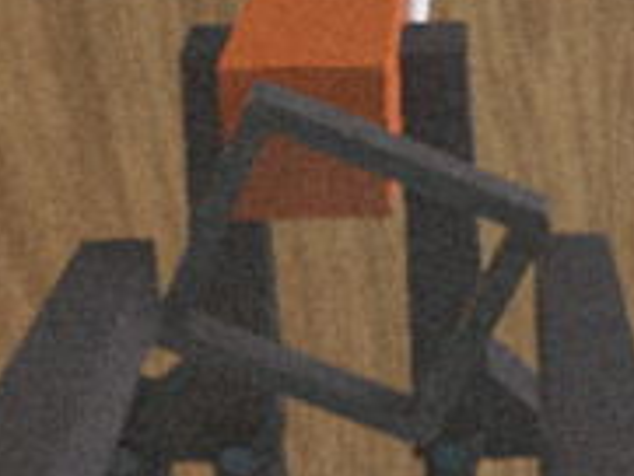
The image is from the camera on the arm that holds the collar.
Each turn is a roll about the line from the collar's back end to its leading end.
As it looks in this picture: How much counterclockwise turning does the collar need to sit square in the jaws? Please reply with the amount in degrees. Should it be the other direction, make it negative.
25
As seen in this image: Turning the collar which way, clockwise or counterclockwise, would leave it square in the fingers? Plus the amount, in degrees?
counterclockwise, 25°
